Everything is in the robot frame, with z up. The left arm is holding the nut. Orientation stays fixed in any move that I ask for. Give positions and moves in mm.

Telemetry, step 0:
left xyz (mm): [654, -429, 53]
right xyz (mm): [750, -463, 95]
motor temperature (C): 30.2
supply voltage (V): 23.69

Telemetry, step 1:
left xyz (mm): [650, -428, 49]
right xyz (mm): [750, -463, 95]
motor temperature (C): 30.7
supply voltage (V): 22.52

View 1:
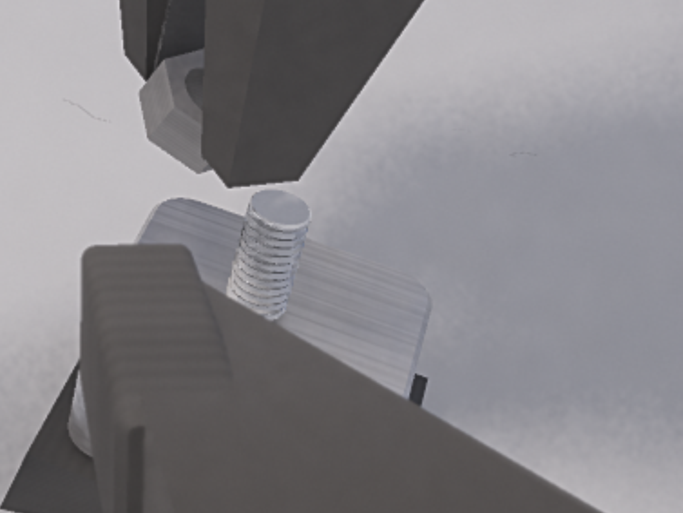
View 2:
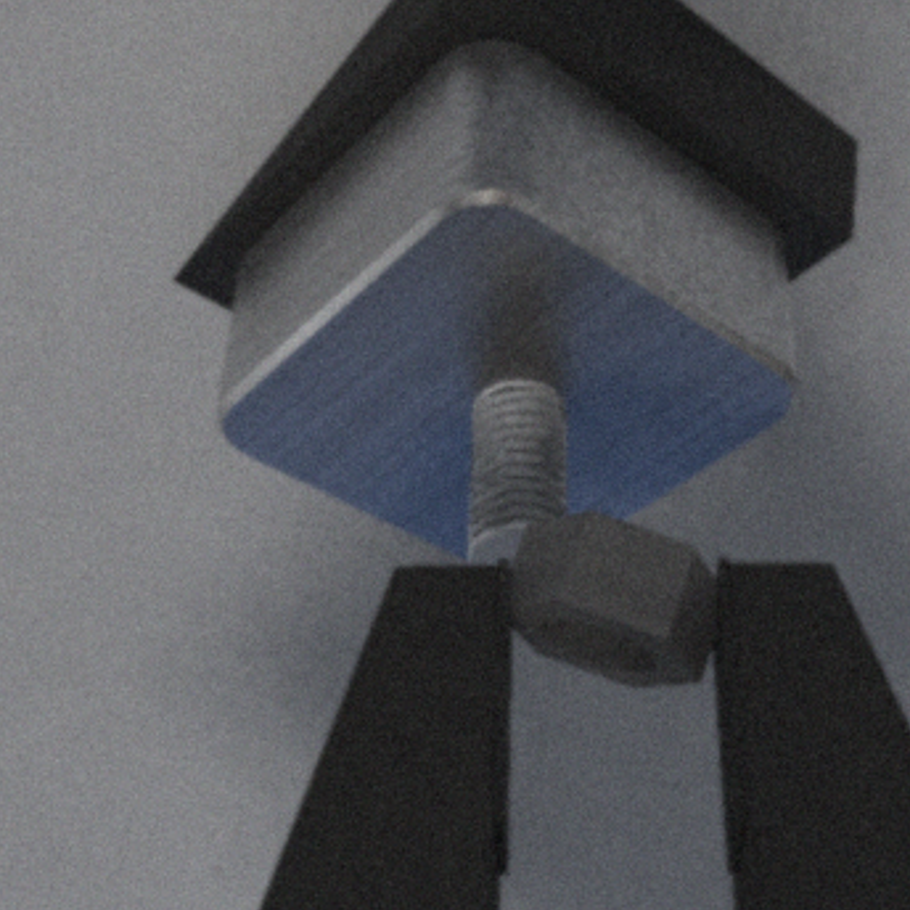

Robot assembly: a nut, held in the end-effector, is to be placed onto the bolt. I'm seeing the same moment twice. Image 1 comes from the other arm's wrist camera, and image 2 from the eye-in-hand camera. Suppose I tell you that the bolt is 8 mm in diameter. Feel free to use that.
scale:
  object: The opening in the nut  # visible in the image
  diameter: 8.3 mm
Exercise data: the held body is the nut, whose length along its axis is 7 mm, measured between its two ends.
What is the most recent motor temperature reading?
30.7 C

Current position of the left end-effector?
[650, -428, 49]
